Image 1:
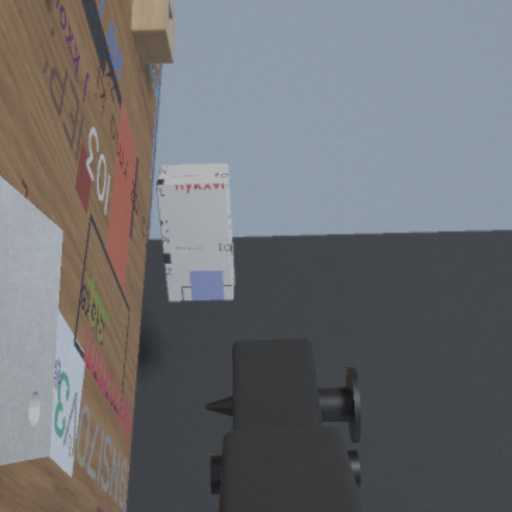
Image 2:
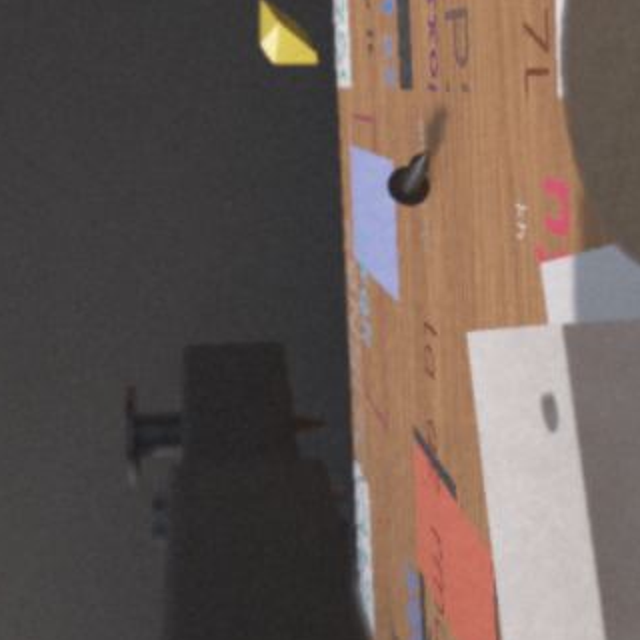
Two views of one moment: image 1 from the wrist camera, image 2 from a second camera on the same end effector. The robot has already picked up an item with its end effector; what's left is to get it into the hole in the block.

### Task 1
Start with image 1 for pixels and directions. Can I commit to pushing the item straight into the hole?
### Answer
Yes. It's lined up and straight, so slide it straight in.
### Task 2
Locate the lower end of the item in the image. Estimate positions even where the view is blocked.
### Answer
x=205, y=406
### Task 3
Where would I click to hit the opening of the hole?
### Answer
x=34, y=409
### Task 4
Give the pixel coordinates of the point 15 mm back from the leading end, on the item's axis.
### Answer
x=291, y=405
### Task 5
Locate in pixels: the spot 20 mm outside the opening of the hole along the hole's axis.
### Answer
x=147, y=406
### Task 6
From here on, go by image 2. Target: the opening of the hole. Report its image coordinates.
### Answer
x=549, y=409
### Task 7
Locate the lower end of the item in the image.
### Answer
x=325, y=424
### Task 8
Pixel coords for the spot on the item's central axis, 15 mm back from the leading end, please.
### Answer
x=213, y=430
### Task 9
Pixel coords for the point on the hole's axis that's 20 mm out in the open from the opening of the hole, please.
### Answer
x=401, y=418
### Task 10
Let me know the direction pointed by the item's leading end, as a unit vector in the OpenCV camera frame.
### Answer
[1.00, -0.05, 0.02]
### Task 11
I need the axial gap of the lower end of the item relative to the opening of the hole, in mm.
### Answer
30.2 mm
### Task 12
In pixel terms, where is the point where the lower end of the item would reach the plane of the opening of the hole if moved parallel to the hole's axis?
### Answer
x=550, y=410
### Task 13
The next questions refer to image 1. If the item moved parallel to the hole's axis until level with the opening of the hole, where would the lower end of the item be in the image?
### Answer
x=34, y=410
